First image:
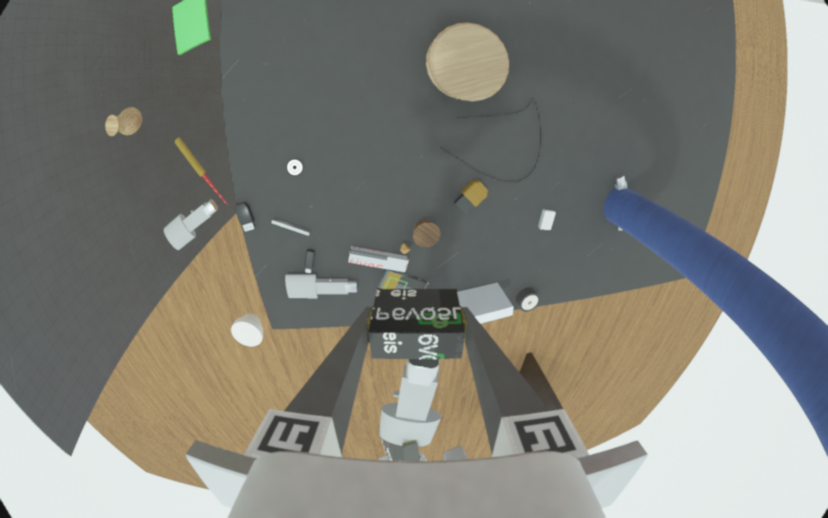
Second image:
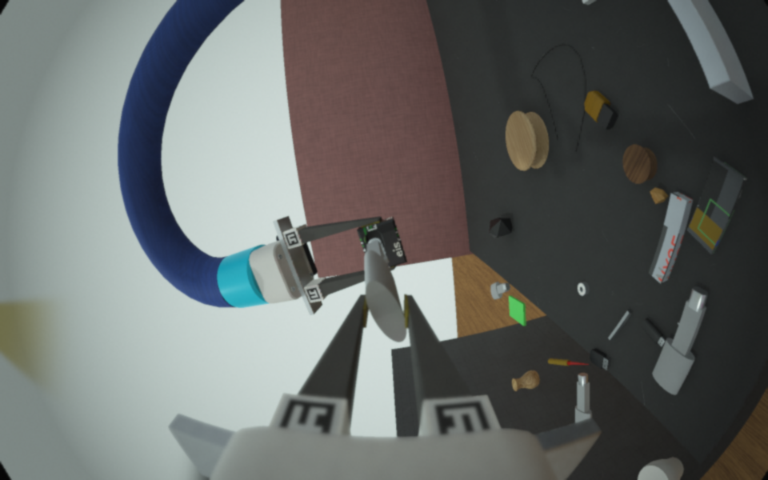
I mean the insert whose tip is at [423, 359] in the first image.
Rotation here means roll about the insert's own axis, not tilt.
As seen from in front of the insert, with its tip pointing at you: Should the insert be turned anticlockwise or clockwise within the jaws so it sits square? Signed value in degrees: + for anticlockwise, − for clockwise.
23

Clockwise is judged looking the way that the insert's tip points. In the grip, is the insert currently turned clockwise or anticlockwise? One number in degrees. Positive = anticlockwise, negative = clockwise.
23

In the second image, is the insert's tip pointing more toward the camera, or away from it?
away

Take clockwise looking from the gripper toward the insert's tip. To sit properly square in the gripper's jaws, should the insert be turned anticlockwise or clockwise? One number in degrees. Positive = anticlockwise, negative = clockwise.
-23

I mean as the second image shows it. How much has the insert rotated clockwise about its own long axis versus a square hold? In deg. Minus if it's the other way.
-23
